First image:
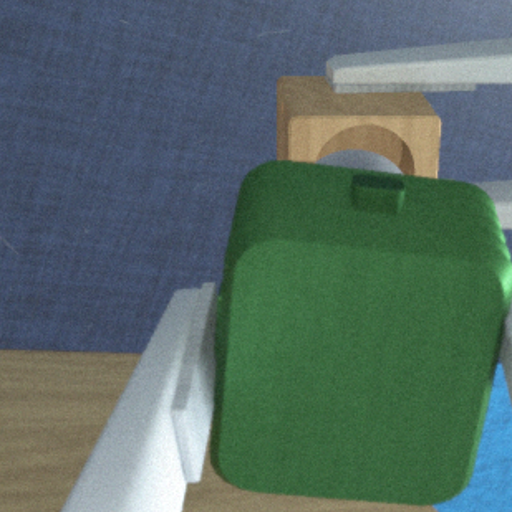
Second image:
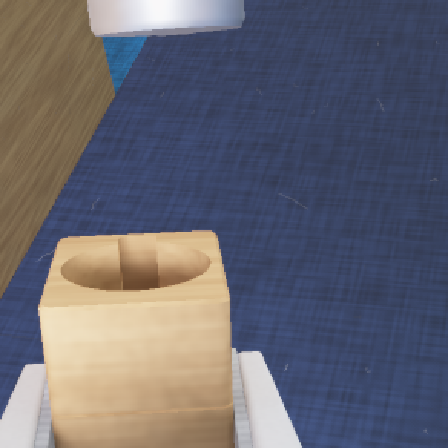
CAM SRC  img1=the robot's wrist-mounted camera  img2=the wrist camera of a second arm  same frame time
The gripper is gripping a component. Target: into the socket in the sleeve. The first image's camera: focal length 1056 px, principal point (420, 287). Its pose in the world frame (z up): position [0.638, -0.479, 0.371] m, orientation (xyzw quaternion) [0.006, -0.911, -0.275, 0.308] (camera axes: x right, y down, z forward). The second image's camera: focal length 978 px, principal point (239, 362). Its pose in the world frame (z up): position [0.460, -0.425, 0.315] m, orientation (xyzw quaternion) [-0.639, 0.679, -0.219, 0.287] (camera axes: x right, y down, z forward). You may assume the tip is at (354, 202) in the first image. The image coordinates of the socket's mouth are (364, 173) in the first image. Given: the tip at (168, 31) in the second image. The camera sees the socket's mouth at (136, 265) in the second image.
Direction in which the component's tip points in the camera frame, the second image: [0.06, 0.96, 0.29]
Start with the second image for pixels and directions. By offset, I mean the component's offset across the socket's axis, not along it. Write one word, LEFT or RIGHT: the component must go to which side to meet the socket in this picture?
LEFT
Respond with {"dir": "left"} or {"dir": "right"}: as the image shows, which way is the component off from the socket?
{"dir": "right"}
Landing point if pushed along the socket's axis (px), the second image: (179, 248)
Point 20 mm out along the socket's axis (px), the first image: (385, 221)
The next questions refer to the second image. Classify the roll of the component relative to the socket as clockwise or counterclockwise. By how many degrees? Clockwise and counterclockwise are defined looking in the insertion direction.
Clockwise, 5.2 deg
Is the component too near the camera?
No
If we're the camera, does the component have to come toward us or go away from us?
toward us
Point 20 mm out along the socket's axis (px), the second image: (123, 85)
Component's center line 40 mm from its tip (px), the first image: (356, 350)
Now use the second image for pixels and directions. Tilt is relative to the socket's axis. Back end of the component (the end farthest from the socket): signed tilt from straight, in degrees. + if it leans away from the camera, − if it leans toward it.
8.0°
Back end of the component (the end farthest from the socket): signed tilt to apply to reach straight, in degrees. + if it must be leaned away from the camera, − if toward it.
-8.0°
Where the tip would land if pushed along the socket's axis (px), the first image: (332, 144)
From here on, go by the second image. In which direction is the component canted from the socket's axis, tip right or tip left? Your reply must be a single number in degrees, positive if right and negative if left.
+1.5
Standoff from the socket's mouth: 24.6 mm
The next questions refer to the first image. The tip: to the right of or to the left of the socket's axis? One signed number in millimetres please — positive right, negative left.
-3.1
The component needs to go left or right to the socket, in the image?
Right
